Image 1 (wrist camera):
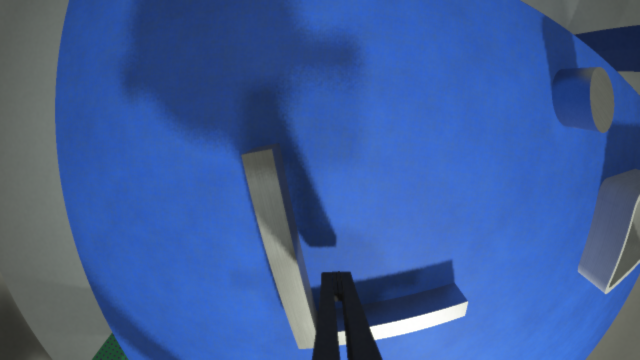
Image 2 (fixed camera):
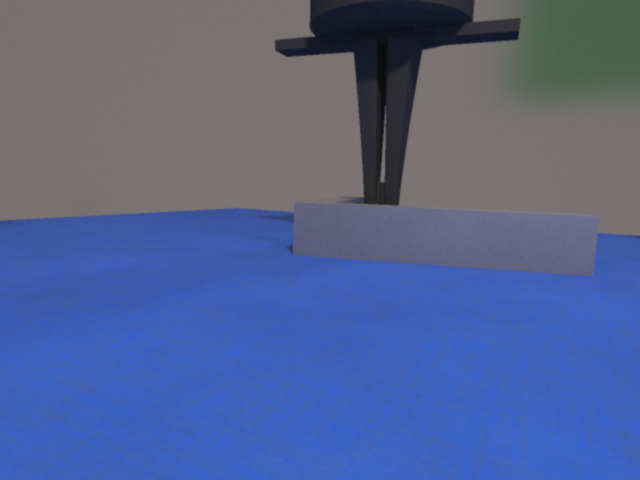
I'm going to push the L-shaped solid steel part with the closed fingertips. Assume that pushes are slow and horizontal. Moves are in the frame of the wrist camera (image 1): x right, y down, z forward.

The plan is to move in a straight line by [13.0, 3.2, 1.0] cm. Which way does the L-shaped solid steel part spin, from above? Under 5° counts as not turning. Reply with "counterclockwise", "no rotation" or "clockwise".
no rotation
